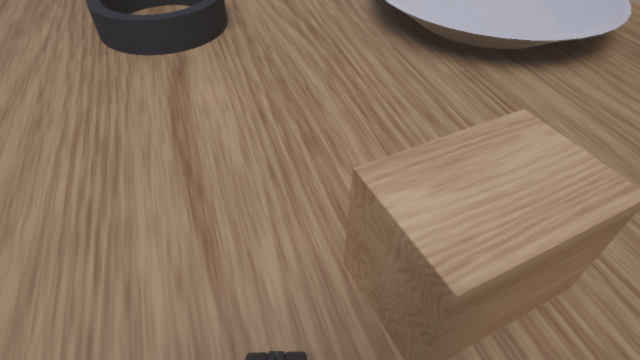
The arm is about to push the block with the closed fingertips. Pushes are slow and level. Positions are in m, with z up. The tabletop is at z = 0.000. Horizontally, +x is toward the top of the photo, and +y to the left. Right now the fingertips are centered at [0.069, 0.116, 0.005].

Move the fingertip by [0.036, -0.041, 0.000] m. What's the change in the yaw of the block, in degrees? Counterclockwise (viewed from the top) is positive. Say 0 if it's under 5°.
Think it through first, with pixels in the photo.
The push goes from [276, 359] to [393, 263].
In the photo, it goes mostly right.
The center of mass is at [473, 235]. Projected to the push's height, it's at [457, 268].
The push's line passes above the center of mass.
Pushing right, above the center of mass, turns it clockwise.
Answer: -13

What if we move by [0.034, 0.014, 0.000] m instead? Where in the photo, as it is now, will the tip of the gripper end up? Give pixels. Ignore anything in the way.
[244, 266]

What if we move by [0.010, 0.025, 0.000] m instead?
[204, 328]
